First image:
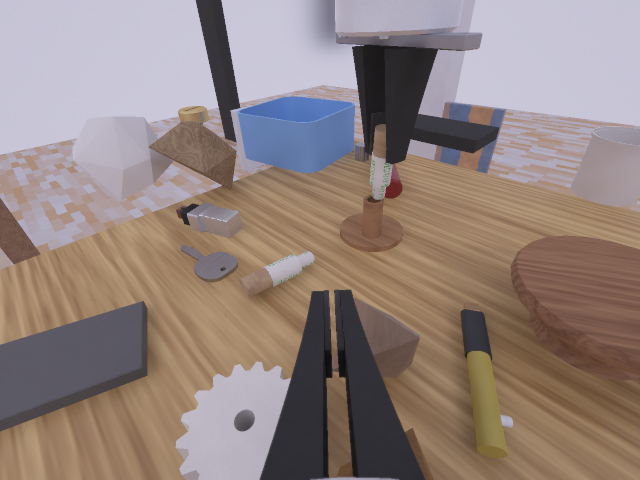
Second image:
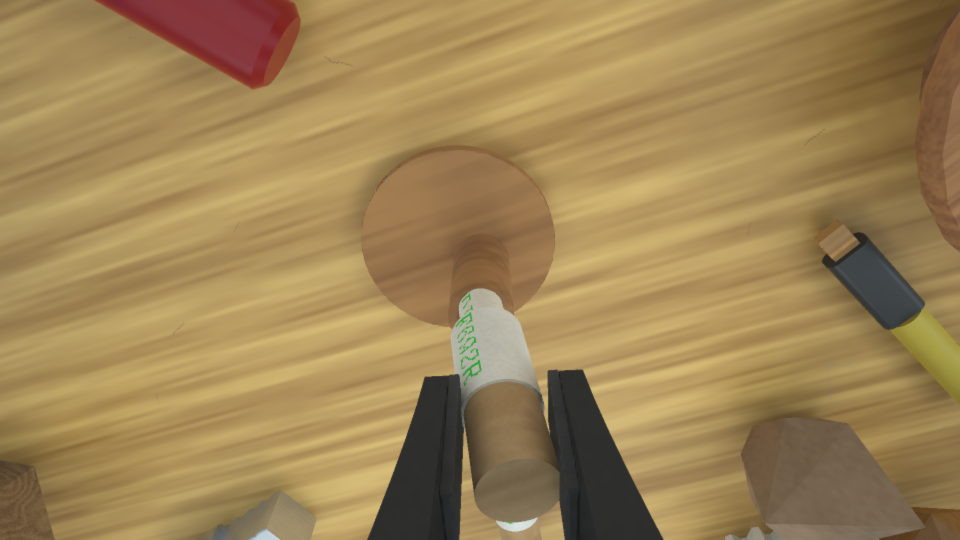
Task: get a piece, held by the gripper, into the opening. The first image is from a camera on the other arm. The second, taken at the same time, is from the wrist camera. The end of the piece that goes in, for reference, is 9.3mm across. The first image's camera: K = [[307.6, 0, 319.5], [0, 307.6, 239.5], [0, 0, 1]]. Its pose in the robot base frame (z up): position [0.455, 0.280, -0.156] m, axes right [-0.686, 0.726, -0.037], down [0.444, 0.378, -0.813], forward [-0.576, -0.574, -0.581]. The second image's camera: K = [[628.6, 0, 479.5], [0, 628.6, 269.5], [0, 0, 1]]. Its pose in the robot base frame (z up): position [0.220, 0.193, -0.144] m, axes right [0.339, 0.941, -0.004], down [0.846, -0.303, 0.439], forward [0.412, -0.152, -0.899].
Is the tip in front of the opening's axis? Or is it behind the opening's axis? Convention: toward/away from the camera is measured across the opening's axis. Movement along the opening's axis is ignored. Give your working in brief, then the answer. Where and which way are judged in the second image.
The second image: tip at [479, 303], opening at [481, 317]
The first image: tip at [378, 196], opening at [373, 199]
Let g be the gap along the axis, d the offset away from the second image's camera, and s the offset to the right in the second image
s ≈ -0.4 mm
In the second image it looks -3.2 mm out along the axis: 0.51 g + 0.86 d = -3.2
In the first image it looks 1.8 mm out along the axis: 0.88 g - 0.28 d - 0.38 s = 1.8
Solving: g = 0.6 mm, d = -4.1 mm
So: in front
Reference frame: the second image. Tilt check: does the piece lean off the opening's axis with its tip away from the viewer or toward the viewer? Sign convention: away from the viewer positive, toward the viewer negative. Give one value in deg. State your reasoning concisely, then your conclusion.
Tip at [479, 303]
50 mm back along its center line: [517, 484]
If it were straight, that would be at [477, 471]
The difference has a component of 14.9 px away from the viewer
At about 5.18 px/mm, that's 14.9 / 5.18 = 2.9 mm
Its rear end leans asin(2.9 / 50) = 3° that way, so its tip points toward the viewer
So: -3
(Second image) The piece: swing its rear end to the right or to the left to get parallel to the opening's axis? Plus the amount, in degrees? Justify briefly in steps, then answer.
Tip at [479, 303]
50 mm back along its center line: [517, 484]
If it were straight, that would be at [477, 471]
The difference has a component of 40.6 px to the right
At about 6.88 px/mm, that's 40.6 / 6.88 = 5.9 mm
Its rear end leans asin(5.9 / 50) = 7° that way, so its tip points to the left
So: left, 7 degrees
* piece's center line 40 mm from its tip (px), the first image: [383, 145]
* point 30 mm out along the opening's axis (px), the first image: [376, 159]
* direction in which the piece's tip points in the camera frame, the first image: [0.04, 0.73, 0.68]
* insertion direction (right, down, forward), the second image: [0.00, -0.44, 0.90]
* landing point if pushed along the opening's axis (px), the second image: [479, 301]
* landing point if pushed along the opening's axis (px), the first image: [378, 197]
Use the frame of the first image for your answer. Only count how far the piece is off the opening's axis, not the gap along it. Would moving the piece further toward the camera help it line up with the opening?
Yes
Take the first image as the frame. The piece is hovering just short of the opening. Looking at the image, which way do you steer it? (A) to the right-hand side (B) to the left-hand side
B
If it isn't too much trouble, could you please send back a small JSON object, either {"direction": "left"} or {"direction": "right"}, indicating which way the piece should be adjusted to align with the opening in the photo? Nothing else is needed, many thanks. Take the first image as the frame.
{"direction": "left"}
